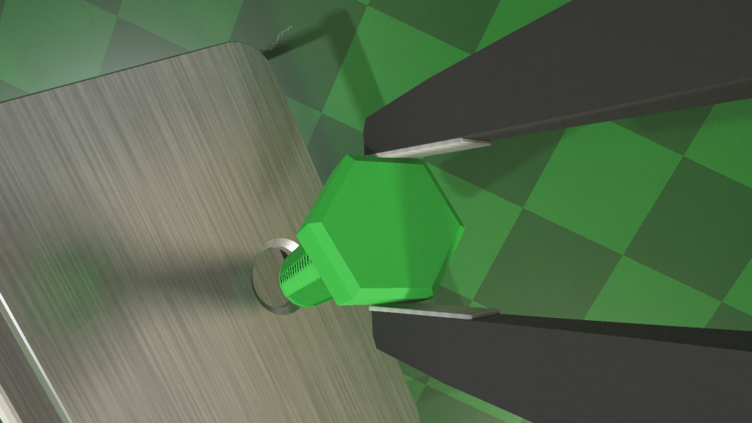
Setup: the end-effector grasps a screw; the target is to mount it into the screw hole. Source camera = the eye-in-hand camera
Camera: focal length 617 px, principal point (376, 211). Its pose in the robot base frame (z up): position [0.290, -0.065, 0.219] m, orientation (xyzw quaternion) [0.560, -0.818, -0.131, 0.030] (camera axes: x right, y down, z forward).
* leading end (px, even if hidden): (307, 277)
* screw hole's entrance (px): (282, 276)
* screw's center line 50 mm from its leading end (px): (365, 241)
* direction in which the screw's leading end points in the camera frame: [-0.32, 0.24, 0.92]
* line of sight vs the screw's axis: 15 degrees
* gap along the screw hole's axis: 12.1 mm
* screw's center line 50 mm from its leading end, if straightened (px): (458, 261)
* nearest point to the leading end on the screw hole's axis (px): (310, 273)
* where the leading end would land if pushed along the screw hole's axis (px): (280, 280)
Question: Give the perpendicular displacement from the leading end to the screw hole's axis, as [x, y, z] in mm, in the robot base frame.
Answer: [0.7, -0.8, -1.2]
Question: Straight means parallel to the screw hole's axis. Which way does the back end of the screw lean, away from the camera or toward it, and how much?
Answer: Toward the camera, 26 degrees.
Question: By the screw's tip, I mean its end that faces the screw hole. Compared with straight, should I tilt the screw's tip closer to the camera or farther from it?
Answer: Closer to the camera.
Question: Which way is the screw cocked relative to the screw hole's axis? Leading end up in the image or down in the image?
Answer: down
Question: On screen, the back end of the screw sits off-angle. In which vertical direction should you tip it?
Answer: Down
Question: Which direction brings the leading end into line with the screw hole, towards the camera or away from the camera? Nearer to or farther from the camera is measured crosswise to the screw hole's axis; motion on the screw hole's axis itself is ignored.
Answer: away
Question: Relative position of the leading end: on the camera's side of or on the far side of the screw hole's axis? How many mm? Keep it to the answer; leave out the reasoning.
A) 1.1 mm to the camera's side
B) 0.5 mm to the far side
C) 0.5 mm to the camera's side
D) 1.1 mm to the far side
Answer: A
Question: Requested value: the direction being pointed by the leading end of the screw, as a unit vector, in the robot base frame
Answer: [-0.28, 0.55, -0.79]
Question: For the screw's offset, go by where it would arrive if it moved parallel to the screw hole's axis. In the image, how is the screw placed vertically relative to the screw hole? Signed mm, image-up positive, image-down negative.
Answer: -1.2 mm
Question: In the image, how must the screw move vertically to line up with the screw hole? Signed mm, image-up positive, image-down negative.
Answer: +1.2 mm
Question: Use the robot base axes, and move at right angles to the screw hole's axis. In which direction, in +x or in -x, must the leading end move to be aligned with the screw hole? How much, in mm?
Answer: +x, 0.7 mm
